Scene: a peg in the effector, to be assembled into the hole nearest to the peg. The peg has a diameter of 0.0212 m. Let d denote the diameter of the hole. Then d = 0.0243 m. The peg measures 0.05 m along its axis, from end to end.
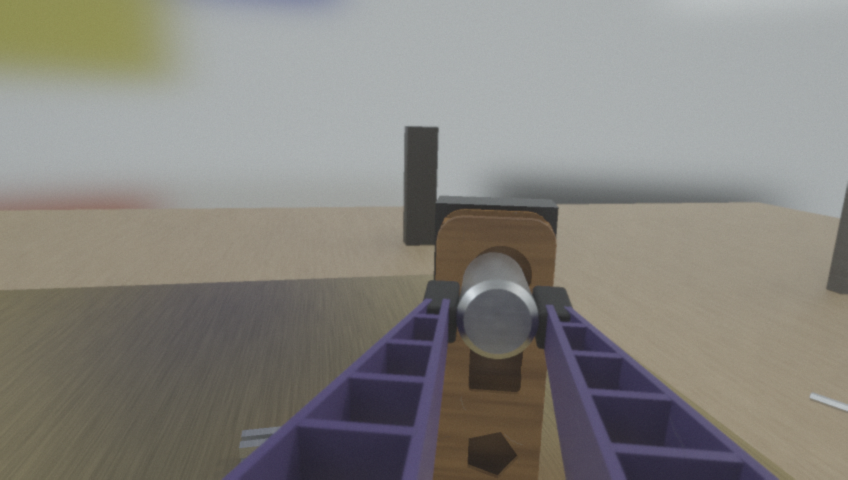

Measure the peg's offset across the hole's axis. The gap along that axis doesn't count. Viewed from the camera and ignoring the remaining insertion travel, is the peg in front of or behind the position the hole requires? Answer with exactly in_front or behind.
in_front
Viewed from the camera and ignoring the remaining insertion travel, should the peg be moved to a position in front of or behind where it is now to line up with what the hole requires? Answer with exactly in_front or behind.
behind
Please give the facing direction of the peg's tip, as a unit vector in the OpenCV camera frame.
[0.11, -0.13, 0.99]
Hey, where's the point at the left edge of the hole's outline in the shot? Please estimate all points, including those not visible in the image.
(469, 279)
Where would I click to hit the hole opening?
(500, 276)
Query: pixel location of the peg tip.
(493, 281)
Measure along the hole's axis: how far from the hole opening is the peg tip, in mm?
19 mm
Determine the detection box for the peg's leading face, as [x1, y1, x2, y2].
[469, 257, 518, 305]
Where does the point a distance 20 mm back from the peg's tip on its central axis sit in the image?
(494, 294)
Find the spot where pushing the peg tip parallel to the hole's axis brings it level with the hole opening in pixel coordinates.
(492, 267)
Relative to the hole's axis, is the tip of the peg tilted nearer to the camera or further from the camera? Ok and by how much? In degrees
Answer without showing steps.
Further, 5°
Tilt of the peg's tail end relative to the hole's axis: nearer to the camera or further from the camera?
Nearer
